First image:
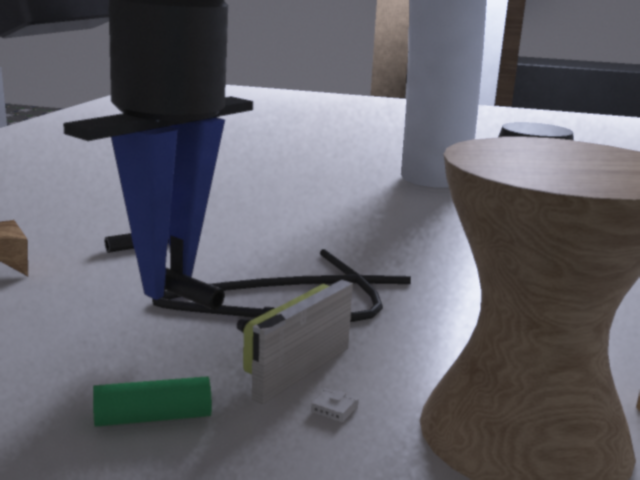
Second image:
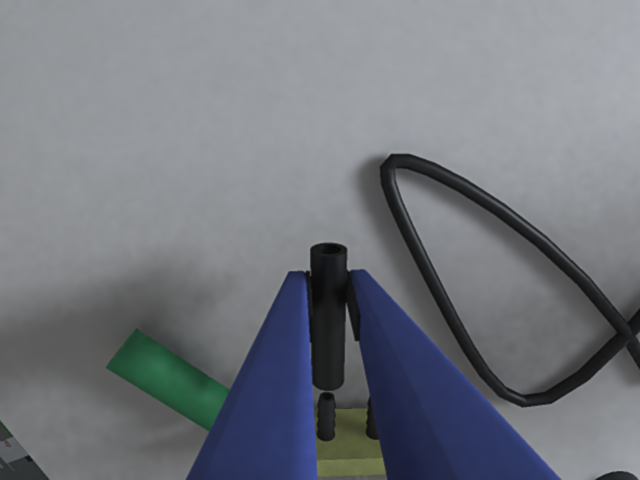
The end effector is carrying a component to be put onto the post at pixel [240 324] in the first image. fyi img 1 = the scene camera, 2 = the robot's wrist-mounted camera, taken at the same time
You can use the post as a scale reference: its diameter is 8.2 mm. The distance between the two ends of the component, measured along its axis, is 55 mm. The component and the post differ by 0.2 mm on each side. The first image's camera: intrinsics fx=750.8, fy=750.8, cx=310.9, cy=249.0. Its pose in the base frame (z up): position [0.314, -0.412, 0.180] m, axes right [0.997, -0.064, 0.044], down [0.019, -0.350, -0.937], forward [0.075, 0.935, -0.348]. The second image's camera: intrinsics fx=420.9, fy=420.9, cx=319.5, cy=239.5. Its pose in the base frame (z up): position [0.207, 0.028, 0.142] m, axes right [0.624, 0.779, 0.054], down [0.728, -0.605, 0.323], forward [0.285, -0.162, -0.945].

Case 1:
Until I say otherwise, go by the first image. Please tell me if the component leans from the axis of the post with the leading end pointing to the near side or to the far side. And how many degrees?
2 degrees to the far side
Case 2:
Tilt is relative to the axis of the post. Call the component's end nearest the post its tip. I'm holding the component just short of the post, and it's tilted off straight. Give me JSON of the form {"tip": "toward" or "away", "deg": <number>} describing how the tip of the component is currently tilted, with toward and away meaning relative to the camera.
{"tip": "away", "deg": 2}
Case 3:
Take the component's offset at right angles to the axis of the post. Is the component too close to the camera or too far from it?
Too close
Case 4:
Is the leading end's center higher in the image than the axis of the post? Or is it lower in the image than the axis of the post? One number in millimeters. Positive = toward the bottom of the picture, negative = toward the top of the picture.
-8.4
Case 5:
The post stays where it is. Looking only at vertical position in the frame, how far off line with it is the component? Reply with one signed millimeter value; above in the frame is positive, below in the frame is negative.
+8.4 mm
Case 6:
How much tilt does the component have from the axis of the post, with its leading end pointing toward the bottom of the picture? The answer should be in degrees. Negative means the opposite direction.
1
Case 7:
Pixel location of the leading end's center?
x=217, y=299
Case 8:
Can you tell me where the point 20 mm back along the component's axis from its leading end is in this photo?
x=191, y=288
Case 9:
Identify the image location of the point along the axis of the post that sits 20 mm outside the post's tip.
x=213, y=313
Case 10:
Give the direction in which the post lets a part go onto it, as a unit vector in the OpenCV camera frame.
[0.81, 0.24, -0.54]
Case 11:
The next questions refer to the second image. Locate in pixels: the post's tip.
x=326, y=396
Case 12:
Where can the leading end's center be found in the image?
x=327, y=380
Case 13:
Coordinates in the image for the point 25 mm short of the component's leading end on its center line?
x=328, y=324
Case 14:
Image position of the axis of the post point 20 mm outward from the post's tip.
x=327, y=355
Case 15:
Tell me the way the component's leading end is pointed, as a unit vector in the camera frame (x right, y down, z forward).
[0.00, 0.93, 0.36]
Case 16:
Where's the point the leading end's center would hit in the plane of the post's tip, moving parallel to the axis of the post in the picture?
x=327, y=414
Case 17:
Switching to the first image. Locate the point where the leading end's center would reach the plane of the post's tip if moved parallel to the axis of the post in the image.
x=239, y=307
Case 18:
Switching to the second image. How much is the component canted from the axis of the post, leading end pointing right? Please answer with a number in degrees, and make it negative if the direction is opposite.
1
